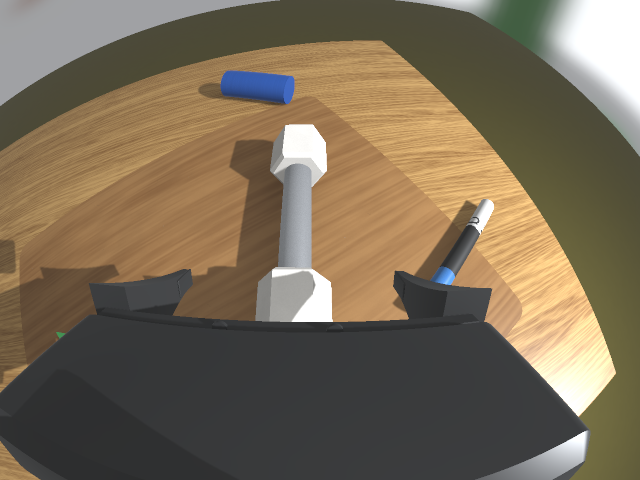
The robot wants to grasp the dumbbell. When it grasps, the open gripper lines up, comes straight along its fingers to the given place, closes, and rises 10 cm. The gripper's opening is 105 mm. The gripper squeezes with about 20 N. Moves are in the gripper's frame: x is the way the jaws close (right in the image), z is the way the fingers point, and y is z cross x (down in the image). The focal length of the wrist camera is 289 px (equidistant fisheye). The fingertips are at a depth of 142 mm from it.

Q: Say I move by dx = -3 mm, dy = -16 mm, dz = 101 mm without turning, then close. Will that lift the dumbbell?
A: Yes.
